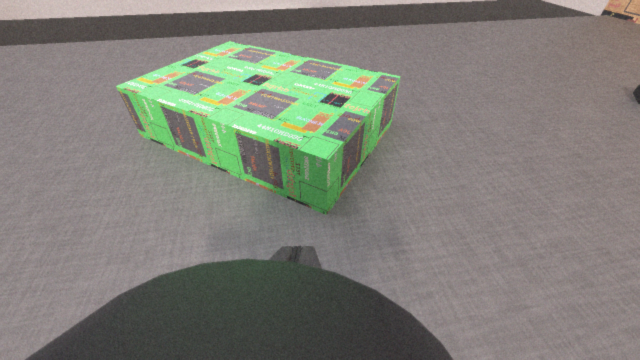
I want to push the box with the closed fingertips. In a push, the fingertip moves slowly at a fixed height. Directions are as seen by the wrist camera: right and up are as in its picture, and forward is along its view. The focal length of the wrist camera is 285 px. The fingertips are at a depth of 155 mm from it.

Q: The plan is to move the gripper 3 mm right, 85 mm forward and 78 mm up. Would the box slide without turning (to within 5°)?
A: No

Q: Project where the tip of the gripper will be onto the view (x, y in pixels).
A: (309, 135)

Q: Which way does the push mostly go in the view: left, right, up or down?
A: up

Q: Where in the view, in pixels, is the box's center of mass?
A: (266, 107)

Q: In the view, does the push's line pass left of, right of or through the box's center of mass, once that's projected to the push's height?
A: Right of it
